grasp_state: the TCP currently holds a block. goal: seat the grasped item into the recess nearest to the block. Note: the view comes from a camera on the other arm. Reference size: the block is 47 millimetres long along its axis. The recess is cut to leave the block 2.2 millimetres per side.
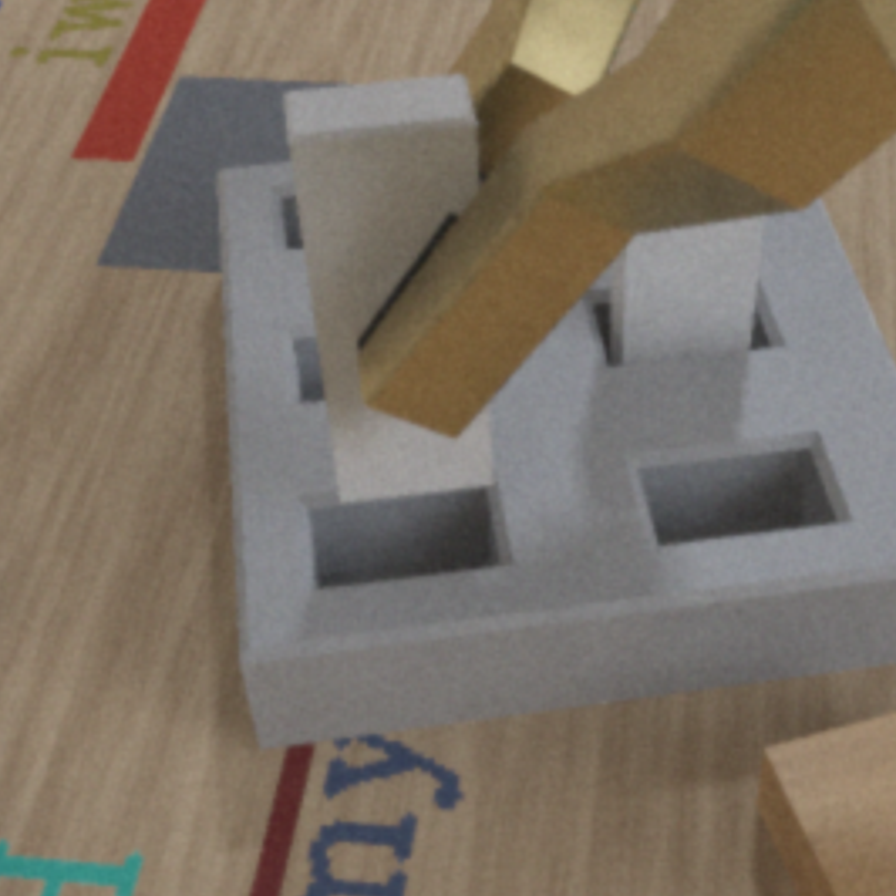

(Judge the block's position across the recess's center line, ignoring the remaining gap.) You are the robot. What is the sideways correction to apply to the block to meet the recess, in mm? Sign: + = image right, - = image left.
-2.0 mm

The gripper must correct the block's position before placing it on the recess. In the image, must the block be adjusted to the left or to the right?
To the left
